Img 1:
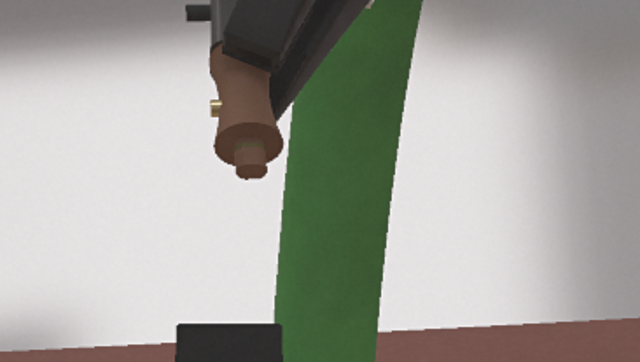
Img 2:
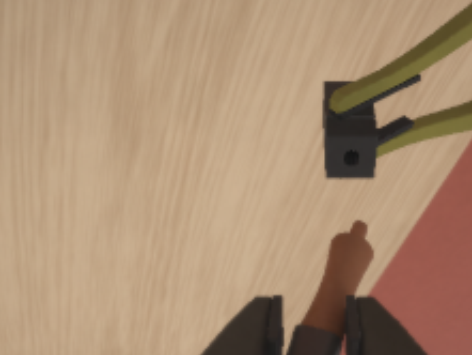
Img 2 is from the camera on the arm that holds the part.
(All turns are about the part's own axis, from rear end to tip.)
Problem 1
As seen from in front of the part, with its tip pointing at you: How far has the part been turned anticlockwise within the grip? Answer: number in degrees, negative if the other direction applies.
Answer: -2
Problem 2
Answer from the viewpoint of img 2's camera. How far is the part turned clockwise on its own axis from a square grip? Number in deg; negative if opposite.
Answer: -2
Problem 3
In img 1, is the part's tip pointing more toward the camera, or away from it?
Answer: toward
